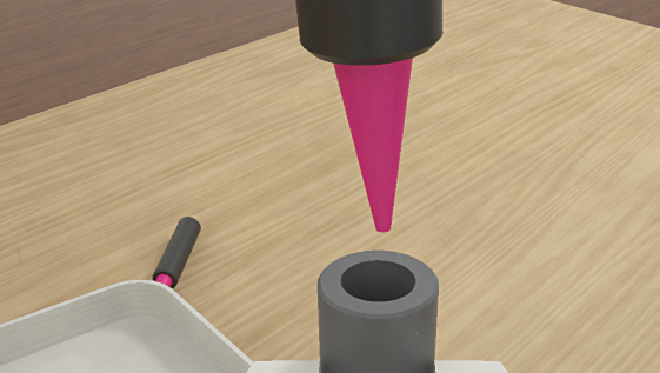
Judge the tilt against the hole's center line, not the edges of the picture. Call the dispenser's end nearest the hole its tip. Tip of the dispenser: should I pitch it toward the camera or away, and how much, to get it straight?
Away, 2°
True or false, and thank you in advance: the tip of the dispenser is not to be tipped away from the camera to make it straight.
False
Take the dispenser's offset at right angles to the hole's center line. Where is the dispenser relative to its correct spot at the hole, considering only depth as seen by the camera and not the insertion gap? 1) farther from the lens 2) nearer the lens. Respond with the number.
2
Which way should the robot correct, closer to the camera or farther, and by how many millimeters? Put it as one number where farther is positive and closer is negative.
+5 mm
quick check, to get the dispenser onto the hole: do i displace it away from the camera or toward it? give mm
away from the camera, 5 mm
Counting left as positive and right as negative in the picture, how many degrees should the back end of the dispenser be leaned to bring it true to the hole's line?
-4°
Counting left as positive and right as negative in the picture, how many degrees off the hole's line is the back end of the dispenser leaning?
4°
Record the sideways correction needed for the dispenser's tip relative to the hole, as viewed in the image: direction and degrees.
Left, 4°
